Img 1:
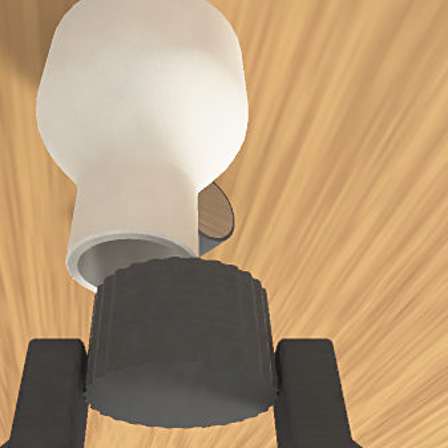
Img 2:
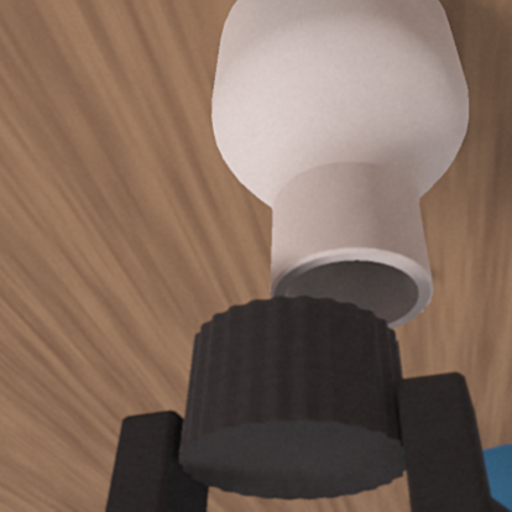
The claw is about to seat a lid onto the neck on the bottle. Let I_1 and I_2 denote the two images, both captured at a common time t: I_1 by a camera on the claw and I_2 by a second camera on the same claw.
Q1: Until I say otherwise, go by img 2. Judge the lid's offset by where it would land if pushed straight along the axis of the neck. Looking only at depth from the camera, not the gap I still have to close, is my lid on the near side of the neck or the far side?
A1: It's on the far side.

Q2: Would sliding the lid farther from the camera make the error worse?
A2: Yes

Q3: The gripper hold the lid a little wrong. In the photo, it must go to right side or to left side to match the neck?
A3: Right side

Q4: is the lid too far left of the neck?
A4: yes

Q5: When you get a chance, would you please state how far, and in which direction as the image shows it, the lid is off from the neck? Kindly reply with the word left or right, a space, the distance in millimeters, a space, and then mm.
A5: left 9.3 mm
